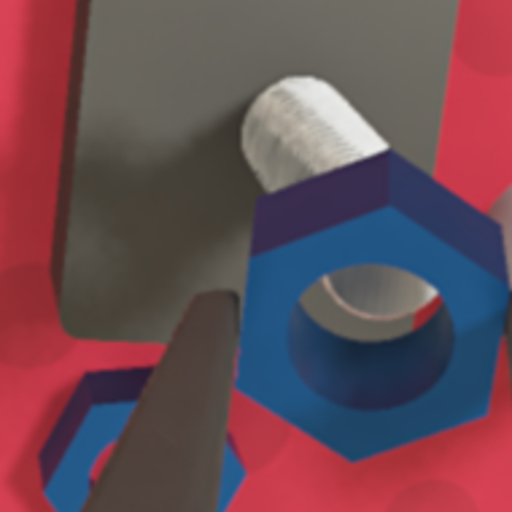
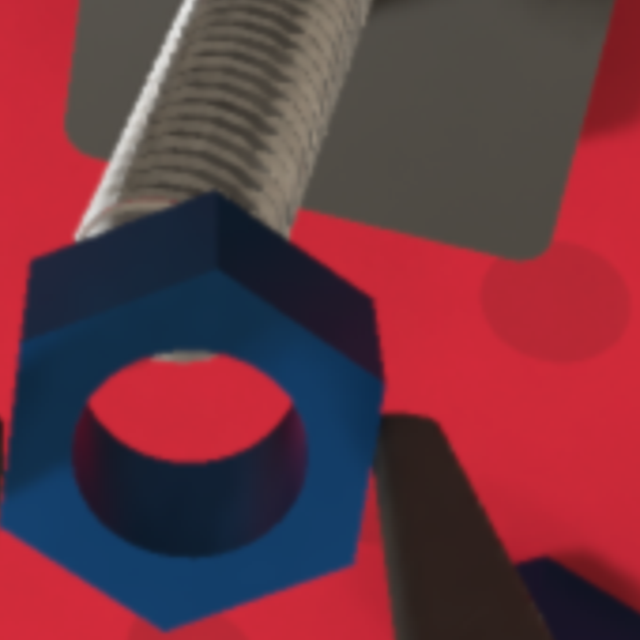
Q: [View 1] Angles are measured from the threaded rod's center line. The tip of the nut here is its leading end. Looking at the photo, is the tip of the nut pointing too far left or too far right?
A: It's pointing too far right.

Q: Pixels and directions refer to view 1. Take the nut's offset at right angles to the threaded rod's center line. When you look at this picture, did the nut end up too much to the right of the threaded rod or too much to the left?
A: left

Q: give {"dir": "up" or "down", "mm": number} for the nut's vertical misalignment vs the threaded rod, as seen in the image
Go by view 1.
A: {"dir": "up", "mm": 1.0}

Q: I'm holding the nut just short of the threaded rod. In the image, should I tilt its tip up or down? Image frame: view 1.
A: Down
